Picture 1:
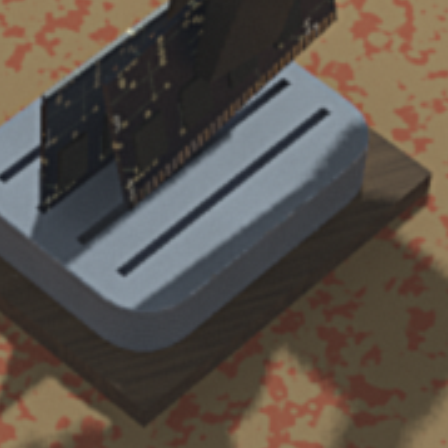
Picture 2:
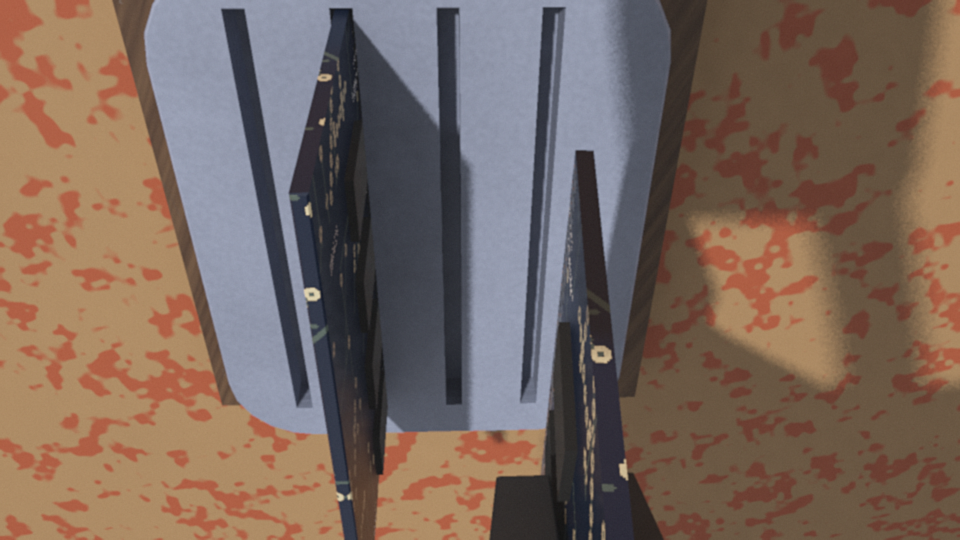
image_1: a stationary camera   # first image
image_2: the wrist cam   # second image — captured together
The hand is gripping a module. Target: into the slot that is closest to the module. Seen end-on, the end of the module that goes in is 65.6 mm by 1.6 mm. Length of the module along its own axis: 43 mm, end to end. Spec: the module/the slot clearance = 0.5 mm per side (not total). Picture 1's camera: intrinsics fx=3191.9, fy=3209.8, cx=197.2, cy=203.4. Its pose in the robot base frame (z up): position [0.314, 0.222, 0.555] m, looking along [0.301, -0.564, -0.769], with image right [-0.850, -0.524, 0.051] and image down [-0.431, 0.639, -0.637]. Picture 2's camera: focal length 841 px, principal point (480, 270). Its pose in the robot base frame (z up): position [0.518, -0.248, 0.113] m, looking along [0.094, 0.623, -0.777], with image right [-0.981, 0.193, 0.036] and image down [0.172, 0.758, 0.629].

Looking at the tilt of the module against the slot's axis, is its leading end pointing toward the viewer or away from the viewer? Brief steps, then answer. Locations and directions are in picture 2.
If it were straight, the module would be seen about 46° from end-on
It's seen about 54° from end-on
Its back end leans 54 - 46 = 8° away from the viewer, so its leading end points toward the viewer
=> toward
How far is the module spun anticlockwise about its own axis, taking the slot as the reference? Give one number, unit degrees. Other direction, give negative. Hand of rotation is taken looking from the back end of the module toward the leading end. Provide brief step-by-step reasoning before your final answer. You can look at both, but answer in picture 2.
Across its leading end, its midline runs from (551, 372) to (565, 372)
Matched to the slot, that would run from (551, 372) to (565, 372)
So it's rolled about 0°
=> 0
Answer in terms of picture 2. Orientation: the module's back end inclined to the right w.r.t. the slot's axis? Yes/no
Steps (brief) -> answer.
Leading end at (558, 372)
10 mm back along its center line: (561, 448)
If it were straight, that would be at (568, 440)
The difference has a component of 7.9 px to the left
At about 9.39 px/mm, that's 7.9 / 9.39 = 0.8 mm
Its back end leans asin(0.8 / 10) = 5° that way, so its leading end points to the right
=> no
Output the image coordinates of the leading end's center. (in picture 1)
(232, 112)
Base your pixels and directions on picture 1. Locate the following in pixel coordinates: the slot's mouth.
(225, 189)
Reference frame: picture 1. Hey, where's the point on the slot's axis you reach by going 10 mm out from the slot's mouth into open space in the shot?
(228, 160)
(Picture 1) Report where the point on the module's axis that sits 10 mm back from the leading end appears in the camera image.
(229, 83)
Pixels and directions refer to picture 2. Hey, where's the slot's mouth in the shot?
(538, 240)
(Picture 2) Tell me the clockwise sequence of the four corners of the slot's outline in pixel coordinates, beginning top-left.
(542, 8), (565, 8), (536, 402), (519, 402)
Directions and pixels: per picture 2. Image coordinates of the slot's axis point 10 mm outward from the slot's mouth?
(545, 286)
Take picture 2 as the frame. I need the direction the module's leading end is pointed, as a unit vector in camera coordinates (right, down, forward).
[0.03, -0.73, 0.68]
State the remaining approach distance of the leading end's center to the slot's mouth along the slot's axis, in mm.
25.4 mm
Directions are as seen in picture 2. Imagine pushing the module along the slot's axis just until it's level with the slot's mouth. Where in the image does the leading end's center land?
(538, 240)
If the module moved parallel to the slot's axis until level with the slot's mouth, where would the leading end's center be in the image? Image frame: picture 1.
(225, 189)
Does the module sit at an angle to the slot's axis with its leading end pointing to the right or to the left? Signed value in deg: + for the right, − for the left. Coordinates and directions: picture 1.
8
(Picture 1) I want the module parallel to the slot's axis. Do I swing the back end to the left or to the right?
right
